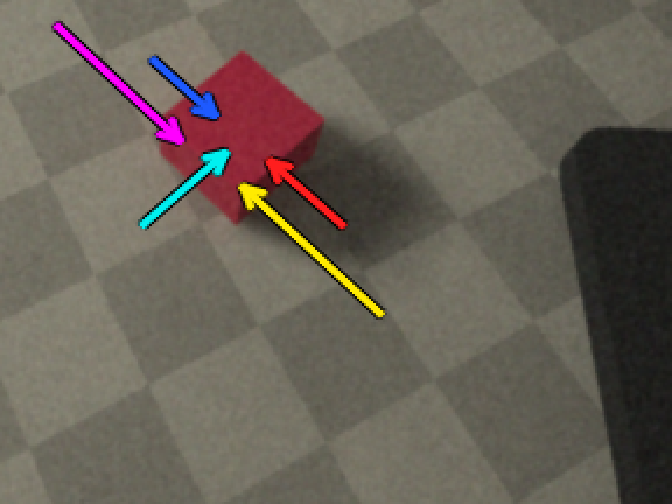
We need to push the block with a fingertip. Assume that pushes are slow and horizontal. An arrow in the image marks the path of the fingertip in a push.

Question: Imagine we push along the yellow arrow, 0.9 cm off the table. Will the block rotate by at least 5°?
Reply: Yes
